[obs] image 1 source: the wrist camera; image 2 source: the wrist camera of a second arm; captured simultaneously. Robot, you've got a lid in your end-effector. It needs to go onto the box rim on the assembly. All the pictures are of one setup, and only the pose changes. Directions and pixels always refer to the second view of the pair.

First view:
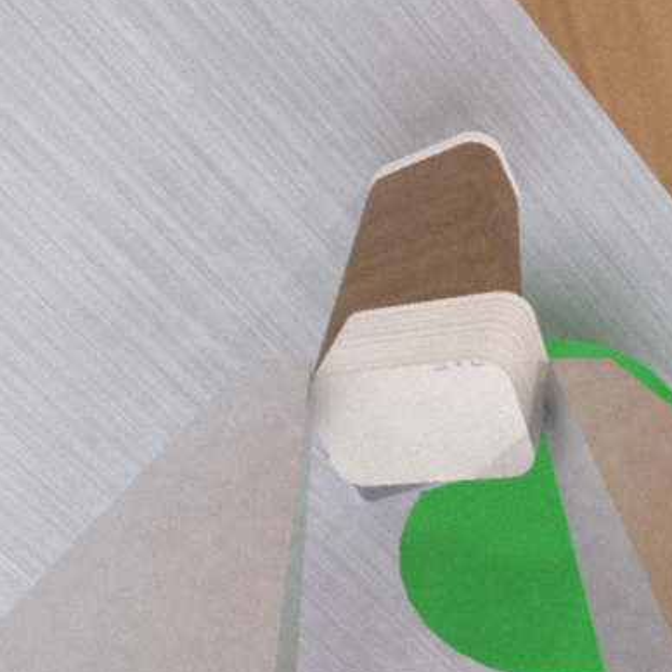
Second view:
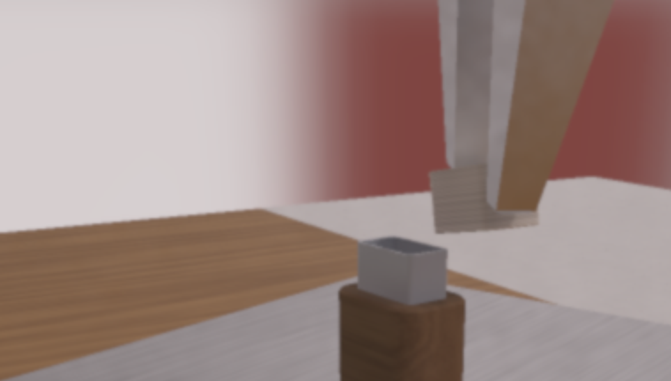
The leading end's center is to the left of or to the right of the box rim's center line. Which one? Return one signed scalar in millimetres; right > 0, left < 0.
+17

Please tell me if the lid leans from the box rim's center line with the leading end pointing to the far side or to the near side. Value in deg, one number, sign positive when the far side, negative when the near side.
-9

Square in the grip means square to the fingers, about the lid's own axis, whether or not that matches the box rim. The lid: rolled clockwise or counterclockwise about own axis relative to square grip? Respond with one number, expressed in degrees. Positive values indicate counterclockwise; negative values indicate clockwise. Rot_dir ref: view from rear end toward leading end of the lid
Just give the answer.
+20

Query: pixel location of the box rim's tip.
(401, 245)

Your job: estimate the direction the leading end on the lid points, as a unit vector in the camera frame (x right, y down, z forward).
[0.10, 0.97, 0.21]

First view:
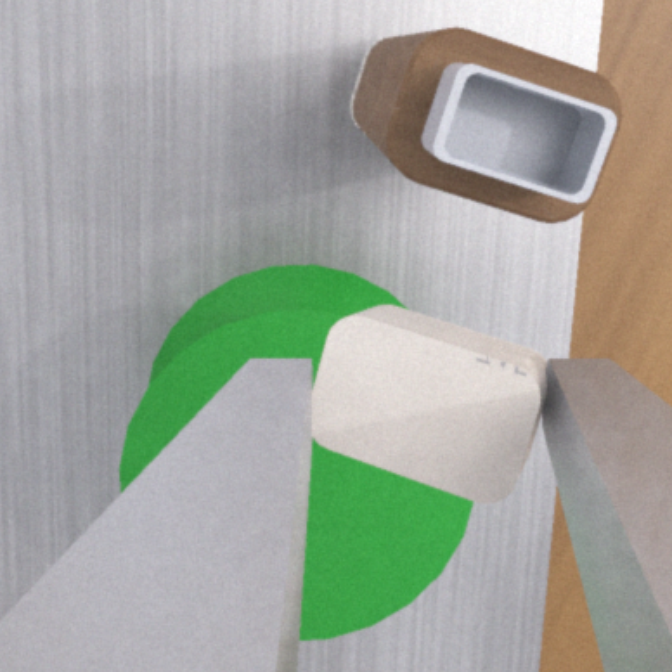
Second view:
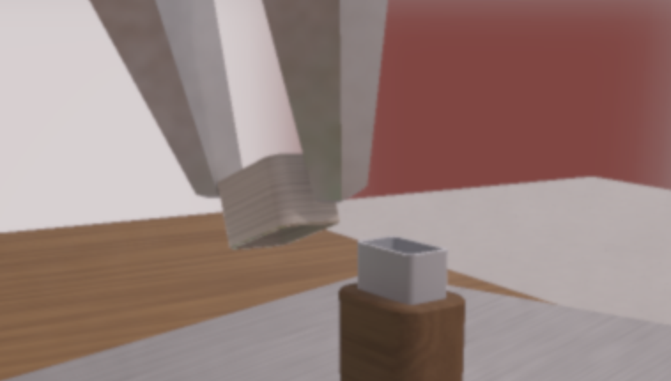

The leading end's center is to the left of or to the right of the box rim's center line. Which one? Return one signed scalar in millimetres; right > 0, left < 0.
-23

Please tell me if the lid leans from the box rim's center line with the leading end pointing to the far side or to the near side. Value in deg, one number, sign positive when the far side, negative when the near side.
-19

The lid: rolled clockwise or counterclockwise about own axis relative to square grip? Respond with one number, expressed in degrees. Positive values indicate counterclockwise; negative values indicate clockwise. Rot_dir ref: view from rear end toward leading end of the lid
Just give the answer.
-16

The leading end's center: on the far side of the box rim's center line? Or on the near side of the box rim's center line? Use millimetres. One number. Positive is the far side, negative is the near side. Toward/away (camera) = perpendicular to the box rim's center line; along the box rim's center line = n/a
-16

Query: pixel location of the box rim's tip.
(401, 245)

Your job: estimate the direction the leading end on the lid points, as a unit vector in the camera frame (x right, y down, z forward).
[0.18, 0.98, 0.05]

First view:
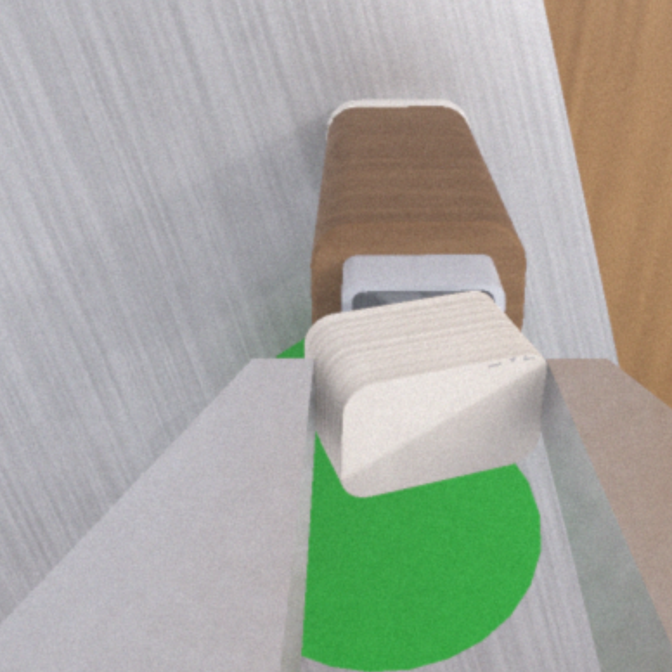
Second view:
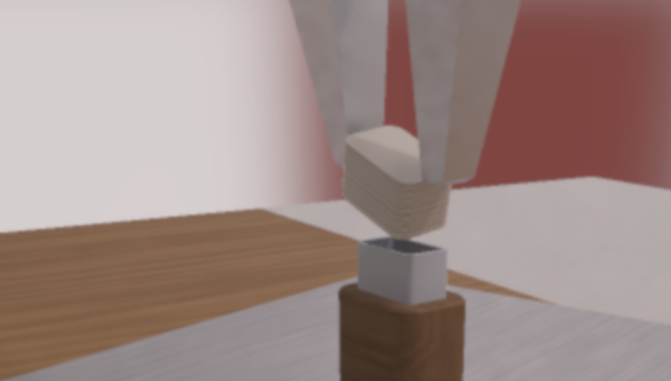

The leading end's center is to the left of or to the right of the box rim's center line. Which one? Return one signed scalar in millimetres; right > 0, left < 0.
-2

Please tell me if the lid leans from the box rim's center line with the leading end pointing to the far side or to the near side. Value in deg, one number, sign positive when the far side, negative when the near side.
+21

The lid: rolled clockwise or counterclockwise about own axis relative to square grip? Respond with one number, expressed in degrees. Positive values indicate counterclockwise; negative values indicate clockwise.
-2

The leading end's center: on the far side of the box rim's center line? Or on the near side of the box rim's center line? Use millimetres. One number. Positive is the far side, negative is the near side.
+2

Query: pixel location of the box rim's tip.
(401, 245)

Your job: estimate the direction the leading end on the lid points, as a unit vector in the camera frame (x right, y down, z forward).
[-0.09, 0.73, 0.67]

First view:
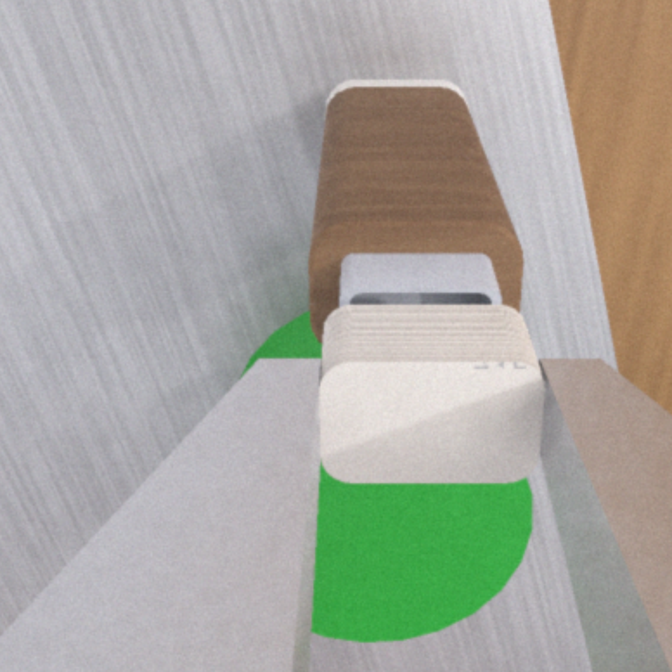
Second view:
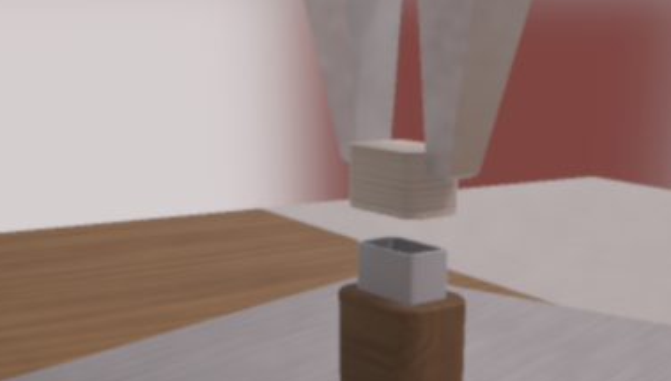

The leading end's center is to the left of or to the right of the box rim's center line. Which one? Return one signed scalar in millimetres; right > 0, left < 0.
0

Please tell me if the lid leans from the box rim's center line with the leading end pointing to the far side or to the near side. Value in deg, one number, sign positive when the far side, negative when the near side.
0

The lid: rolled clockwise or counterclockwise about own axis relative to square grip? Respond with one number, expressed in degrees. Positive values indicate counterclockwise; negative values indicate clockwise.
0

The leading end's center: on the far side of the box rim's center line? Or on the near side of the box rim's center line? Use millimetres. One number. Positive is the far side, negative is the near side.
0

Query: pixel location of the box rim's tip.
(401, 245)

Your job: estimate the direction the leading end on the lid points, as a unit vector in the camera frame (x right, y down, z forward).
[-0.01, 0.93, 0.37]

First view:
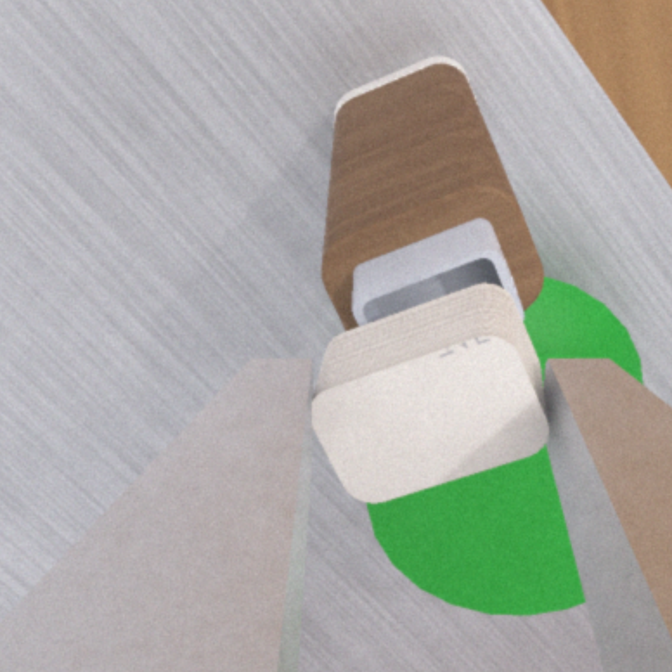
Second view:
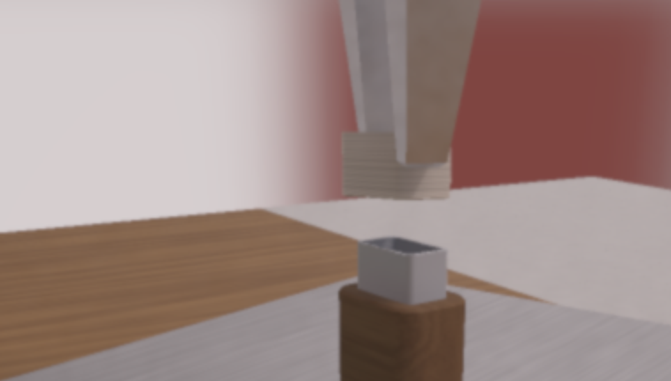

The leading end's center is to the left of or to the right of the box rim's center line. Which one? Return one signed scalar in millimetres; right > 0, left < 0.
-1

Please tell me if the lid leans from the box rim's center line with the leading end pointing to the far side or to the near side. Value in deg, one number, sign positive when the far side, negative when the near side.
-6

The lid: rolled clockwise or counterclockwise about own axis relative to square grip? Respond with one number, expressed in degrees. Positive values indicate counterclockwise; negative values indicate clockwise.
+24

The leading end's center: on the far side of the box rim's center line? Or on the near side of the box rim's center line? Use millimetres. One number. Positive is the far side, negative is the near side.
+1

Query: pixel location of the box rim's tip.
(401, 245)

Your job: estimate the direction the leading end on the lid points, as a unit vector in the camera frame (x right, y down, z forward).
[-0.01, 0.96, 0.27]
